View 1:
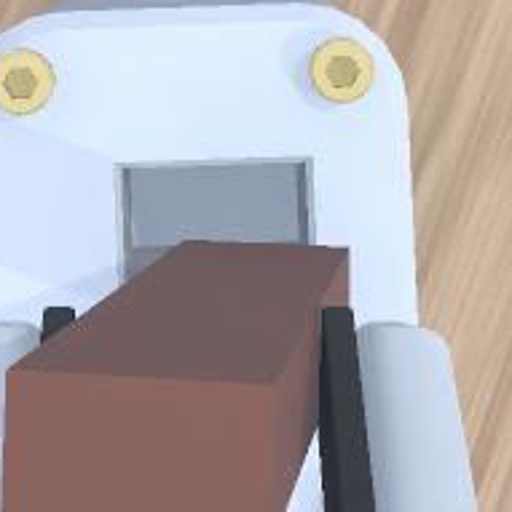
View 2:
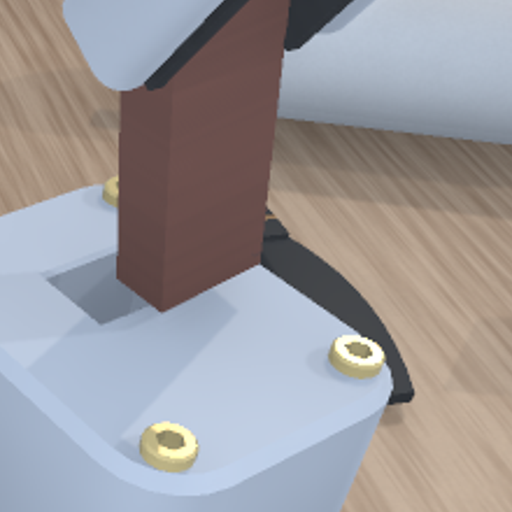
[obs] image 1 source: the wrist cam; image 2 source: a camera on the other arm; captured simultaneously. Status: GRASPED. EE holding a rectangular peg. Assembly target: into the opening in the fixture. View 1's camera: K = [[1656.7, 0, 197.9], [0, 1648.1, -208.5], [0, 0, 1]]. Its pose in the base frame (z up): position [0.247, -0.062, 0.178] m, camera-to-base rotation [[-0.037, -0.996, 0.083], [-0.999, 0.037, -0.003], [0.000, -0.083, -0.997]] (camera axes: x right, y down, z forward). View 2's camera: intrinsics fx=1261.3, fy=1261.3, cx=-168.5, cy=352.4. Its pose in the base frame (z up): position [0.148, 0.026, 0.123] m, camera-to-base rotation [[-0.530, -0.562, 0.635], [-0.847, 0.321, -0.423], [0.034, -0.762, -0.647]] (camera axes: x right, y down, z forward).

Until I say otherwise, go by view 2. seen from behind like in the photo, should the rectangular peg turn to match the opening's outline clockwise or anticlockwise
anticlockwise
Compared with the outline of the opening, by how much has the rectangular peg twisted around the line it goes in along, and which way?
Clockwise, 3°.
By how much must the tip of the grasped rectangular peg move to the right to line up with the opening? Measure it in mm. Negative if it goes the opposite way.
-6.2
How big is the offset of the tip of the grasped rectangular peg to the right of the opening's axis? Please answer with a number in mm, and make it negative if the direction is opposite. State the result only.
6.2
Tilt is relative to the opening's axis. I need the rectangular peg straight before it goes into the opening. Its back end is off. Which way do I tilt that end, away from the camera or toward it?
Away from the camera.
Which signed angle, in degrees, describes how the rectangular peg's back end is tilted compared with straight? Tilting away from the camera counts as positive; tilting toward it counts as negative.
-4°
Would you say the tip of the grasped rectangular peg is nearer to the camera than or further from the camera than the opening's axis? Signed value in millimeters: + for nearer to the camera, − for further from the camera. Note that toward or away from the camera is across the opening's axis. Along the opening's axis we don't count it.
0.2
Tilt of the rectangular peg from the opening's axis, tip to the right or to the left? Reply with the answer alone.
Right
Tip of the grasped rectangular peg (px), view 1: (265, 290)
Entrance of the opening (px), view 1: (215, 223)
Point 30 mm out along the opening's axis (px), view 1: (220, 307)
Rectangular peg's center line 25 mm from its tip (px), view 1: (220, 348)
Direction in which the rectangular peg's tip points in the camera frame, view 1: [0.16, 0.15, 0.98]
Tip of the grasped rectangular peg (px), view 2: (187, 271)
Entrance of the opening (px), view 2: (125, 276)
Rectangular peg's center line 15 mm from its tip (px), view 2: (195, 153)
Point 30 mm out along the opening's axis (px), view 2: (184, 22)
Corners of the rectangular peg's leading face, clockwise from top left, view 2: (116, 278), (212, 231), (259, 263), (161, 313)
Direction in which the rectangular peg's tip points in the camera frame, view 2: [0.13, 0.74, 0.66]
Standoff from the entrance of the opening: 2.6 mm
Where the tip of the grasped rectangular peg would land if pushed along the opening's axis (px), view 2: (182, 290)
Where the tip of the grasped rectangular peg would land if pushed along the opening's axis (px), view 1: (264, 283)
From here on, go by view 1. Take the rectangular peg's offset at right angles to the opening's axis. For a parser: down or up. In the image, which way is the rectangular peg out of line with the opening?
down
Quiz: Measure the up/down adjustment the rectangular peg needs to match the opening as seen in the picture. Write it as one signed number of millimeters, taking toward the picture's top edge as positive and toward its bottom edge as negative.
+4.8 mm
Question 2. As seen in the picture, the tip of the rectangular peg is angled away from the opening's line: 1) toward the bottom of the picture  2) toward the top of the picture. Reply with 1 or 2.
1
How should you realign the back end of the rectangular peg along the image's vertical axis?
Tilt it down
